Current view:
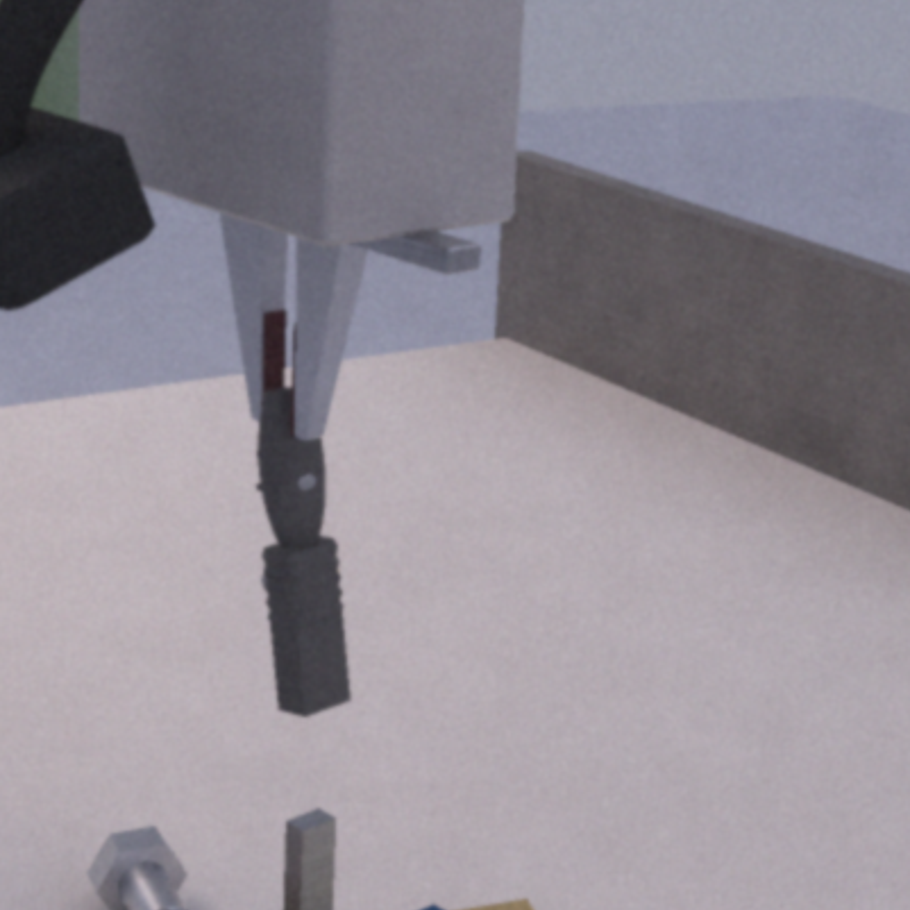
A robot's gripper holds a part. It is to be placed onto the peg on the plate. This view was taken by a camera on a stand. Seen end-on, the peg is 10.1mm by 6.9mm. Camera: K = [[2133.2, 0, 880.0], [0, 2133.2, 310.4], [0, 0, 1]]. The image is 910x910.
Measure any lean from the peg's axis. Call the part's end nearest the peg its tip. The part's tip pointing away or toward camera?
toward
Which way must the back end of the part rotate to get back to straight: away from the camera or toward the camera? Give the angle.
Toward the camera, 7°
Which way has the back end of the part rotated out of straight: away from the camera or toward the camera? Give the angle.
Away from the camera, 7°
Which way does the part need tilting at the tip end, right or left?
Left
